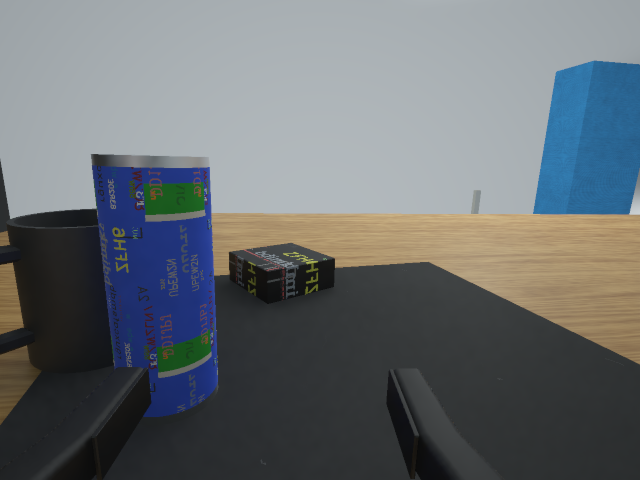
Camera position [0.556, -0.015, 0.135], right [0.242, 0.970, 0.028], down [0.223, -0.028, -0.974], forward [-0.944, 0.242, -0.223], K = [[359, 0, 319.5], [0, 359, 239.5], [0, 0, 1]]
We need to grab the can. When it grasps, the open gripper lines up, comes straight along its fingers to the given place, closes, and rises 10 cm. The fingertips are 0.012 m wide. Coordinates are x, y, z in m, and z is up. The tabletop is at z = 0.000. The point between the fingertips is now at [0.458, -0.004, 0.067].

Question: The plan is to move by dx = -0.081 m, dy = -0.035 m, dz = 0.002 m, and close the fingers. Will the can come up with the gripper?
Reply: No.
